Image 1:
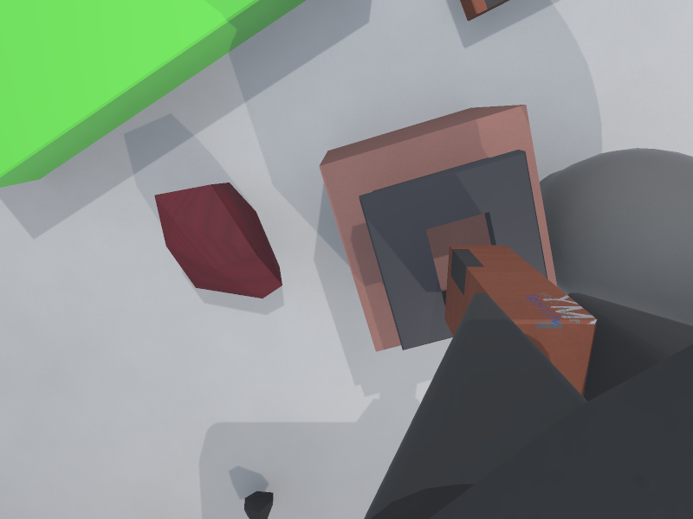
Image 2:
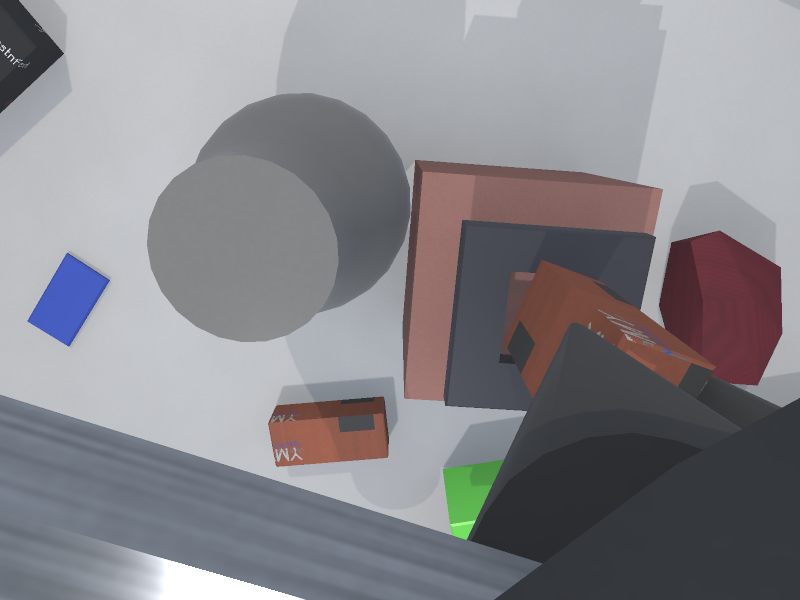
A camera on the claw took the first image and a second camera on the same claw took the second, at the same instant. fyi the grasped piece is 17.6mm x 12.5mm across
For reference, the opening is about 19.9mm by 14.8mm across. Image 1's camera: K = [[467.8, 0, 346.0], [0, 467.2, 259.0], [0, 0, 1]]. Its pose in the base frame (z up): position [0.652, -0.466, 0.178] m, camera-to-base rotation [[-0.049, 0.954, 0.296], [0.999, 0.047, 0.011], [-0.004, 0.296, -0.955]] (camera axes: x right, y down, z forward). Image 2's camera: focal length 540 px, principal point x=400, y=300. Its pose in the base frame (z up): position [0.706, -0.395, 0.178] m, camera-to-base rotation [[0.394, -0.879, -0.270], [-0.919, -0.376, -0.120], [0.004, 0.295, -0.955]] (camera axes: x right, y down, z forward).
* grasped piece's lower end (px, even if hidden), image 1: x=474, y=282
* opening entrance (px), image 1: x=466, y=260
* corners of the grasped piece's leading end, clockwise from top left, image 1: x=451, y=246, x=503, y=246, x=496, y=315, x=446, y=315
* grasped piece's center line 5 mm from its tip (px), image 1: x=480, y=290
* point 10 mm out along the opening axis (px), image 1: x=477, y=274
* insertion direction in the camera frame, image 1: [0.00, -0.30, 0.96]
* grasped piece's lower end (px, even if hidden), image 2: x=551, y=311
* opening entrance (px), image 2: x=540, y=320
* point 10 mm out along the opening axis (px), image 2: x=554, y=338
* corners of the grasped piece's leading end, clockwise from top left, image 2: x=542, y=262, x=597, y=282, x=559, y=357, x=506, y=339
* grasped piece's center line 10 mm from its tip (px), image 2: x=566, y=329
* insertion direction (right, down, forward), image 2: [0.00, -0.30, 0.96]
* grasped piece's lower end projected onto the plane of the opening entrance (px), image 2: x=544, y=303
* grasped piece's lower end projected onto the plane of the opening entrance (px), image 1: x=468, y=275
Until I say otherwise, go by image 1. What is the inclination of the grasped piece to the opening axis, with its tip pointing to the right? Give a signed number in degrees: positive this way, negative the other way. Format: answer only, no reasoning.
0
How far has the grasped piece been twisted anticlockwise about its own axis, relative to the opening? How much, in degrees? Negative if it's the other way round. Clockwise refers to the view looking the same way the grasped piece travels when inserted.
-16
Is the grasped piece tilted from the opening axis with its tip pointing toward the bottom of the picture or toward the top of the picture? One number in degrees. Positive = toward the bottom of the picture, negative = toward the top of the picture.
0
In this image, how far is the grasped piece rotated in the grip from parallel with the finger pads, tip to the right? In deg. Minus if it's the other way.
0
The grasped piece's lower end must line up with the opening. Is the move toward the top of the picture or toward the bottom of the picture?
up
